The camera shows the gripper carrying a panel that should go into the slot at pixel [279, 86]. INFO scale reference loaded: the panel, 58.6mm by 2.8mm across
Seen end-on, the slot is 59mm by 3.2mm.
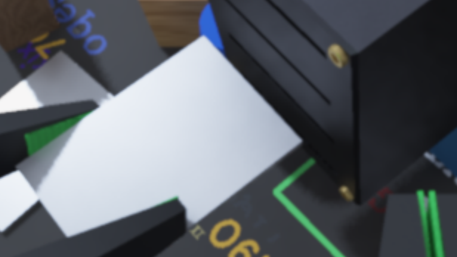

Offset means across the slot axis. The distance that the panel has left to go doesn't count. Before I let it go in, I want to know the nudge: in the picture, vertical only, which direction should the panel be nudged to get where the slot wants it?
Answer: Down

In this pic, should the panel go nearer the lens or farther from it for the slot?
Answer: Nearer

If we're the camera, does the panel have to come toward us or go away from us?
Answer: toward us
